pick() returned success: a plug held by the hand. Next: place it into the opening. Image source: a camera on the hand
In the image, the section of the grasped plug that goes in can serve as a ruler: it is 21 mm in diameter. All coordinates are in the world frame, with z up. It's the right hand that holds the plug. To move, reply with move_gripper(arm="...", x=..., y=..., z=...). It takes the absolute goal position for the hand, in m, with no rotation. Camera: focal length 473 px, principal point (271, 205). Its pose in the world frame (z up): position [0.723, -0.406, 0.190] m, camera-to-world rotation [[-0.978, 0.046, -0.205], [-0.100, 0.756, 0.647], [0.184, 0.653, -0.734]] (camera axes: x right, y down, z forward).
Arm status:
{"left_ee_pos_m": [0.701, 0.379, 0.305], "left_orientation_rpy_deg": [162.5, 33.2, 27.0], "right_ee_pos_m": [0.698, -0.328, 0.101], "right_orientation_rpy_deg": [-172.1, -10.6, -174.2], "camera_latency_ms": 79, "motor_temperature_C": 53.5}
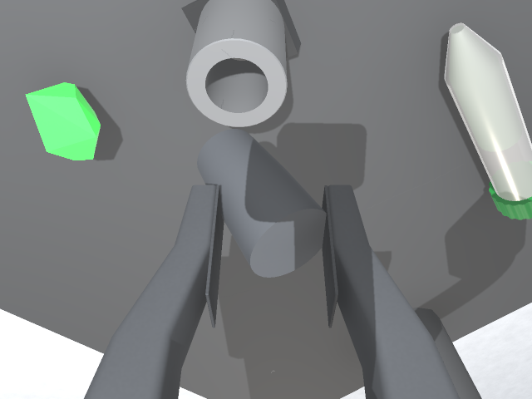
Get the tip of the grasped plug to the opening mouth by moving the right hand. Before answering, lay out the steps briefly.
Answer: Now at [0.698, -0.328, 0.101]
Move by [-0.007, -0.003, -0.036]
x: 0.698 - 0.007 = 0.691
y: -0.328 - 0.003 = -0.331
z: 0.101 - 0.036 = 0.065
So: move_gripper(arm="right", x=0.691, y=-0.331, z=0.065)
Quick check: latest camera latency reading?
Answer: 79 ms
